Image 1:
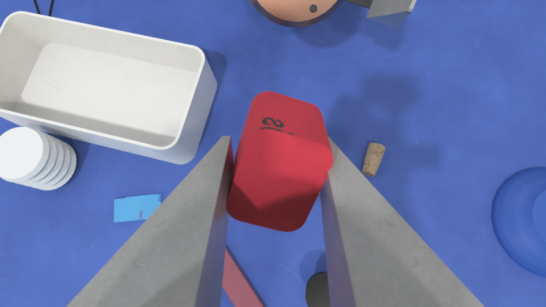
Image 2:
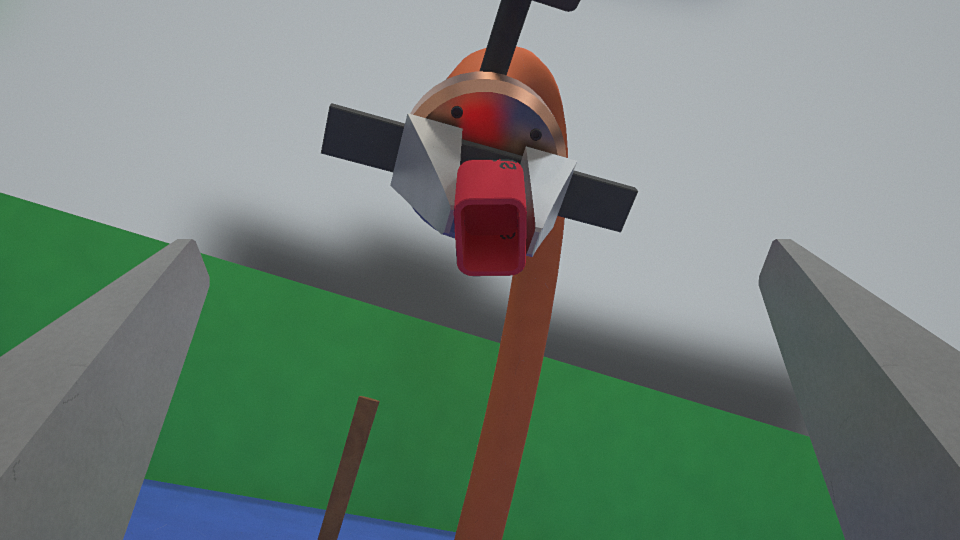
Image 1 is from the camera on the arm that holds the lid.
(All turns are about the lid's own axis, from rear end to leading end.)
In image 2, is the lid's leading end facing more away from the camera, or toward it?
toward
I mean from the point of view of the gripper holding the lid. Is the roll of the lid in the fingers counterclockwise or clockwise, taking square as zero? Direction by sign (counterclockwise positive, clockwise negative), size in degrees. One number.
-18
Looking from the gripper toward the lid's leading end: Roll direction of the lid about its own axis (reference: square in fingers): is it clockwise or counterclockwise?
clockwise
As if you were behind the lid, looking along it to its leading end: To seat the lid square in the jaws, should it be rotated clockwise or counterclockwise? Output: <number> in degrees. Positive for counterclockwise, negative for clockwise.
18
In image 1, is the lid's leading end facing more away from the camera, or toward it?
away
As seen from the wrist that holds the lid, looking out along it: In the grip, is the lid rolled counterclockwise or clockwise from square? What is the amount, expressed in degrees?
18 deg clockwise
